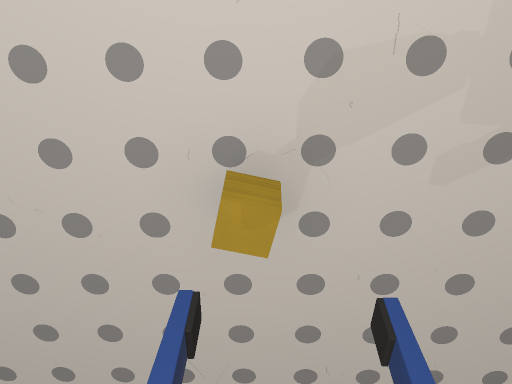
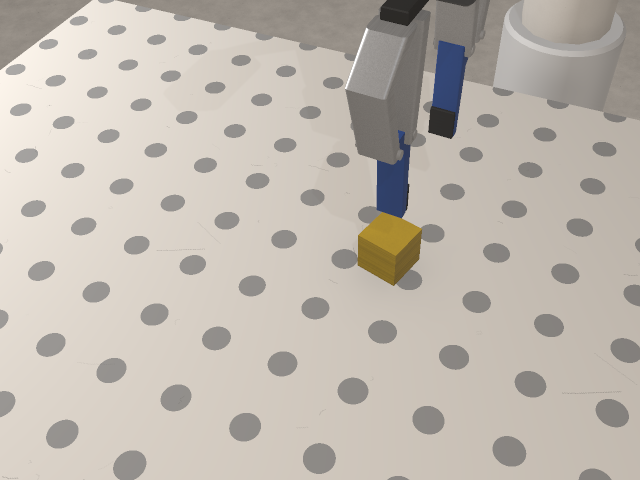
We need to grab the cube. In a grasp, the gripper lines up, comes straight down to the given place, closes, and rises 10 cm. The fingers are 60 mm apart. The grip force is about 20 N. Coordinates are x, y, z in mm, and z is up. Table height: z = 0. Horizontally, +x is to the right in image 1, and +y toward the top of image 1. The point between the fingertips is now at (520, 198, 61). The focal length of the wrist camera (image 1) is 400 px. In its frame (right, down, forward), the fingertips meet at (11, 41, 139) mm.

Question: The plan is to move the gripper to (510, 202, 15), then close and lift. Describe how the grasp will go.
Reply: It's held firmly, and lifts cleanly.
